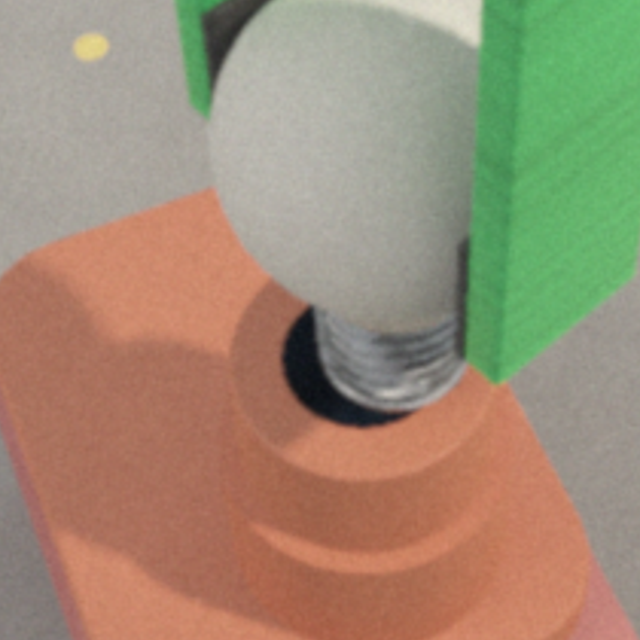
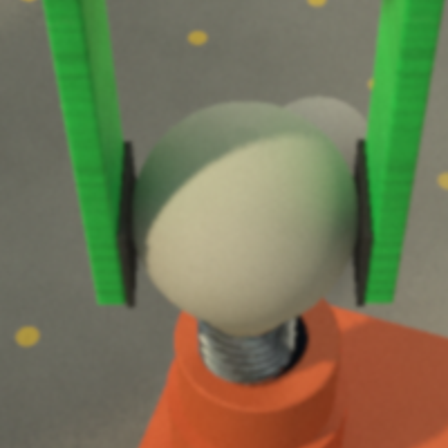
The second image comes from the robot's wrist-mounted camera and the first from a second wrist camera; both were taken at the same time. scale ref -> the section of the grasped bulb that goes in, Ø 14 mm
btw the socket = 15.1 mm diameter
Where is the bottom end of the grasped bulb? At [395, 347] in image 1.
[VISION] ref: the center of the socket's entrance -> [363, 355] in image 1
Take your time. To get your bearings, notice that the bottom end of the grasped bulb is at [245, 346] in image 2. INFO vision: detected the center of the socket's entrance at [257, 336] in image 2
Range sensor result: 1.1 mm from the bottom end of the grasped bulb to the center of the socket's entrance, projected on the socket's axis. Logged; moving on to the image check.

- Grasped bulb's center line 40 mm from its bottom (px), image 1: [391, 64]
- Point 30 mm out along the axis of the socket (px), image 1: [355, 157]
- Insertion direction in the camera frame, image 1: [0.02, 0.60, 0.80]
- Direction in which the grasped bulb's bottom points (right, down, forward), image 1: [0.02, 0.60, 0.80]
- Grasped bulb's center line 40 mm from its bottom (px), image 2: [244, 168]
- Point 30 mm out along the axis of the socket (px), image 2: [259, 211]
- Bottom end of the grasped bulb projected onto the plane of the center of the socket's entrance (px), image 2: [245, 350]
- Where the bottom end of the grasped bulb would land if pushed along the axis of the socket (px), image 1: [395, 354]
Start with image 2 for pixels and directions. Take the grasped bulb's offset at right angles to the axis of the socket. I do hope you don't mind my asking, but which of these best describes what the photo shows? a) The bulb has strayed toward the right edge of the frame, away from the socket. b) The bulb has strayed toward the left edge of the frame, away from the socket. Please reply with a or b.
b
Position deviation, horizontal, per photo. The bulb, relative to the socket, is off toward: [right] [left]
Left
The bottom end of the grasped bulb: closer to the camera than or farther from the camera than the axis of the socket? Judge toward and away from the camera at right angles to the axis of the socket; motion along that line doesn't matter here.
Closer
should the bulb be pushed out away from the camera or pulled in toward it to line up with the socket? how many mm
pushed out away from the camera, 2 mm
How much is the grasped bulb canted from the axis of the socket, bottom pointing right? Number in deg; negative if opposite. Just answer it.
0
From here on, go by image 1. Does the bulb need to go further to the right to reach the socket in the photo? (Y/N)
N
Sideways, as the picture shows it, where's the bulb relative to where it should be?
Too far right
